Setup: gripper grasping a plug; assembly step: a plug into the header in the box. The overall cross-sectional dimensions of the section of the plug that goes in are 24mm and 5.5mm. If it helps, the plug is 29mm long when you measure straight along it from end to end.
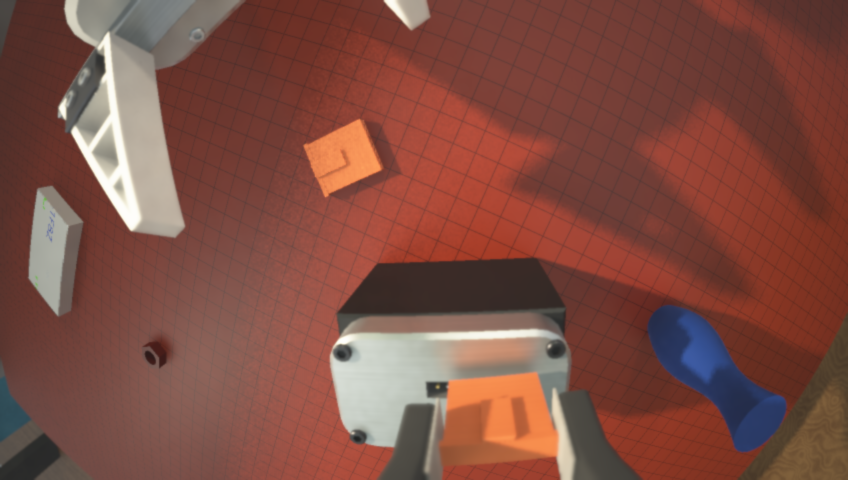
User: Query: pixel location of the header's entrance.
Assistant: (468, 389)

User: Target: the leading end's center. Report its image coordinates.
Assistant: (493, 384)

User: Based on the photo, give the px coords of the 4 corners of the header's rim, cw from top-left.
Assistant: (425, 381), (510, 379), (510, 396), (426, 398)

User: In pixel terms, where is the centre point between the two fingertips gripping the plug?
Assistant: (497, 417)

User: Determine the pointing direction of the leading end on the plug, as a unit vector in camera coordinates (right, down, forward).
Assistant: [0.11, -0.19, 0.98]

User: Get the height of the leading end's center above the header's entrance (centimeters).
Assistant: 0.42

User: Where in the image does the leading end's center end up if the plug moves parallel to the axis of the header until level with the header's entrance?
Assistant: (492, 376)

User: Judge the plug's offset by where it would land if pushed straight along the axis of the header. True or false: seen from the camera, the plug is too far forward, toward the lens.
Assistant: True

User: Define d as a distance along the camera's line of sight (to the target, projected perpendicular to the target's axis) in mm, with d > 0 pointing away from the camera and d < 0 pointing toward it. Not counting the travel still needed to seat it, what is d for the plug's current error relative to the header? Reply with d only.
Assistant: -4.2

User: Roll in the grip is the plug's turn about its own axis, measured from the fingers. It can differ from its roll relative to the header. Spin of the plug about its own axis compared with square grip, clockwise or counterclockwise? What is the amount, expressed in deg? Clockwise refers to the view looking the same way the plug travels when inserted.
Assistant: 0°

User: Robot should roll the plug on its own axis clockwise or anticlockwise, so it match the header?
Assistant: clockwise

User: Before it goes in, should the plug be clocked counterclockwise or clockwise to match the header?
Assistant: clockwise
